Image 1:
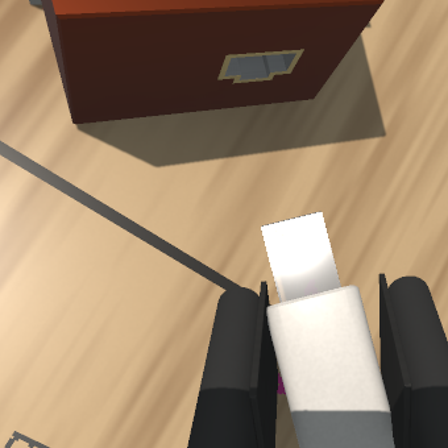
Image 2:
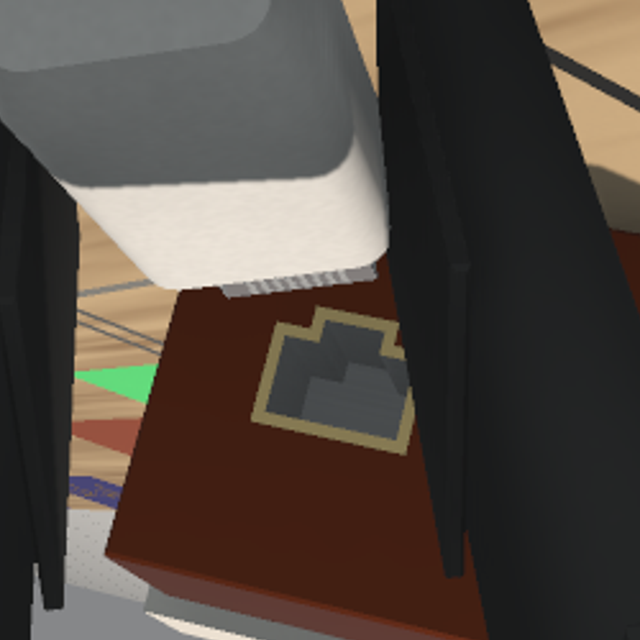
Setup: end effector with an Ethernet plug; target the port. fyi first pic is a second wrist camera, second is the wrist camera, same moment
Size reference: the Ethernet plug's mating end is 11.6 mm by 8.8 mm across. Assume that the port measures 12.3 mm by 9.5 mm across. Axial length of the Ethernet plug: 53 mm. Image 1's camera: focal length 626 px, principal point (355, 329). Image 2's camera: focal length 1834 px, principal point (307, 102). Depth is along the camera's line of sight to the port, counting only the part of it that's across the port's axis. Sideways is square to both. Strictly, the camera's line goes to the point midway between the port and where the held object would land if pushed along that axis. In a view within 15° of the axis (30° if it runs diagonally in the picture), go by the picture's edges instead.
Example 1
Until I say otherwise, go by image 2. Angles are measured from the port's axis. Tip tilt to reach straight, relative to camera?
2° toward the camera.

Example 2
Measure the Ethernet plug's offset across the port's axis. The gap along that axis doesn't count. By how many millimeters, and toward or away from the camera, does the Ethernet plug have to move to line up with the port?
2.7 mm toward the camera.

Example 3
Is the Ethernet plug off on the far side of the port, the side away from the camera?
Yes

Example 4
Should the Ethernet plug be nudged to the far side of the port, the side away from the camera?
No

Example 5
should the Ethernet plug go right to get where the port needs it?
no

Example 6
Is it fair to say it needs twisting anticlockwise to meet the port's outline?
No
